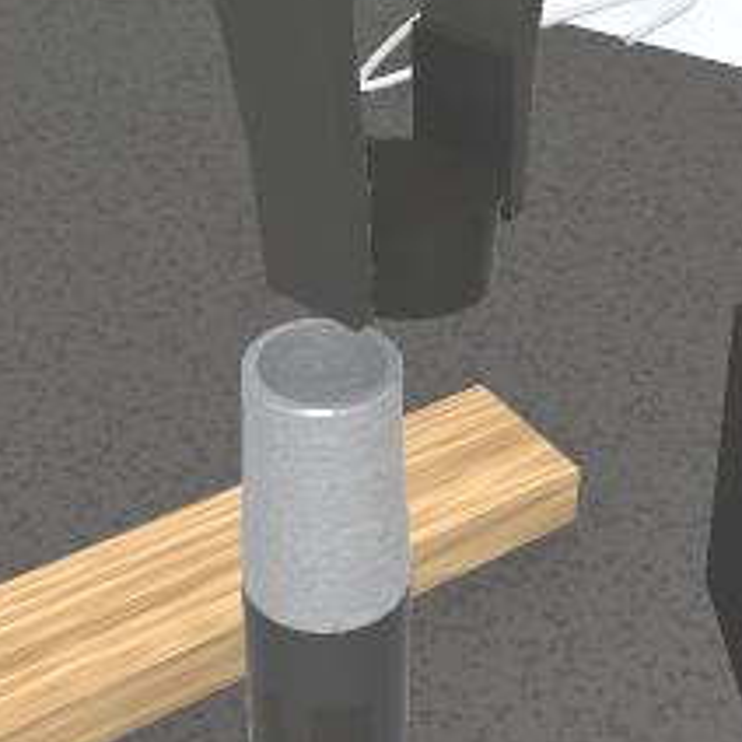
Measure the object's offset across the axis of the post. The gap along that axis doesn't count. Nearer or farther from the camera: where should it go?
nearer

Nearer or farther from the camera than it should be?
farther

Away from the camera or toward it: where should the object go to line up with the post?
Toward it

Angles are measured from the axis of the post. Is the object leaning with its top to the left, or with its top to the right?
Top to the right

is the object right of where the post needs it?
yes

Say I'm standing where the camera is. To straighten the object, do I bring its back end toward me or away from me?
Toward

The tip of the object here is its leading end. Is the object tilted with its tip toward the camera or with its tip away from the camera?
It's tilted 3° with its tip toward the camera.

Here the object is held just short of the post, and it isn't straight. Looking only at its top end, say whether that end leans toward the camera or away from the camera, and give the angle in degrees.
Away from the camera, 3°
